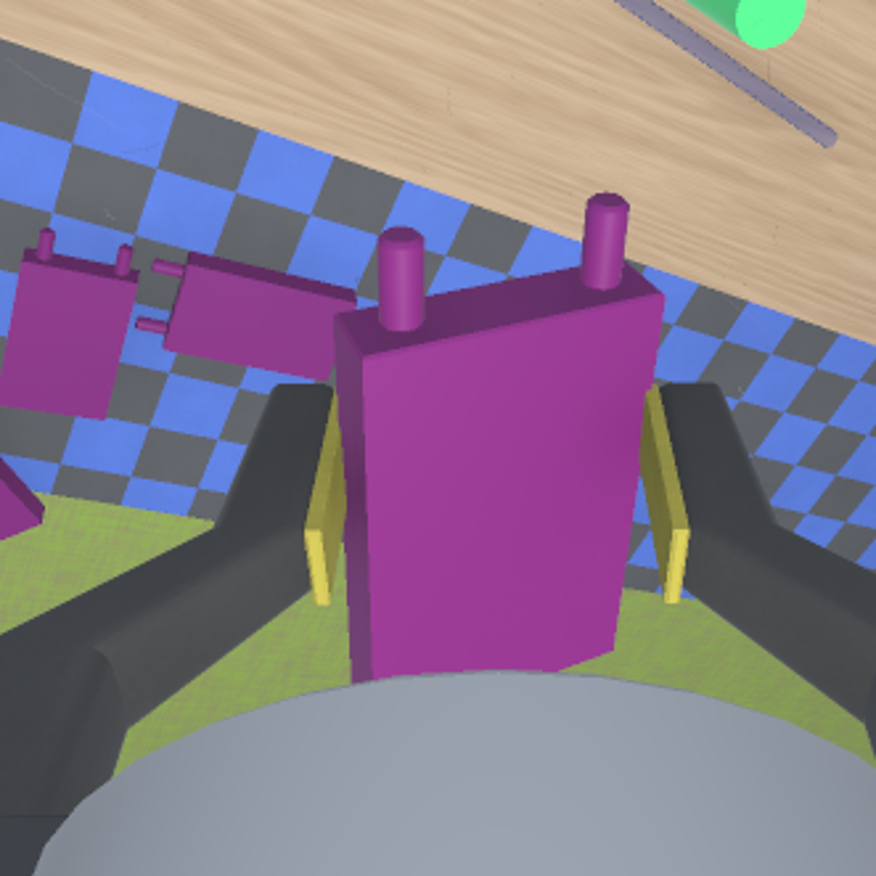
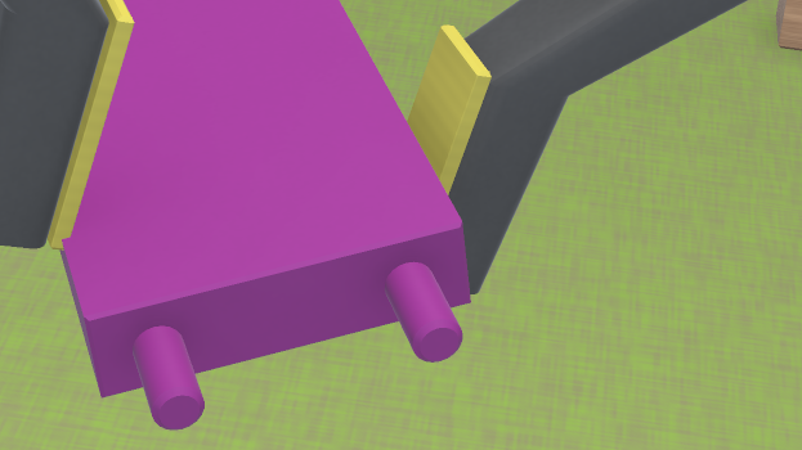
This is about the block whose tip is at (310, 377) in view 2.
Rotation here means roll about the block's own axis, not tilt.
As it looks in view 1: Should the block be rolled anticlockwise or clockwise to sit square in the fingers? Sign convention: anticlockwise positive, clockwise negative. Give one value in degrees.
-25

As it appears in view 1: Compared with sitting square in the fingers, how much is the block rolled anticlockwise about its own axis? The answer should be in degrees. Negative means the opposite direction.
25

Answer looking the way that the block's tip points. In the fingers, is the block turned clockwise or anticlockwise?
clockwise

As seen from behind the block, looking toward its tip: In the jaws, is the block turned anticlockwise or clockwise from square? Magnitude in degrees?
25° clockwise
